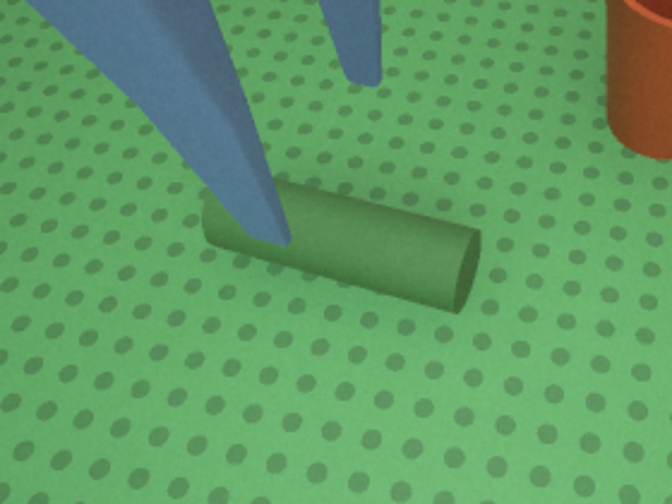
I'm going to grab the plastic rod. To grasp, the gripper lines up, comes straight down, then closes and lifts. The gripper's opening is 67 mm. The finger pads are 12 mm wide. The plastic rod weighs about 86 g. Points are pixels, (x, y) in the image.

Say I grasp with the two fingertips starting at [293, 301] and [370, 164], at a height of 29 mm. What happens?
It slips out of the fingers as they lift.
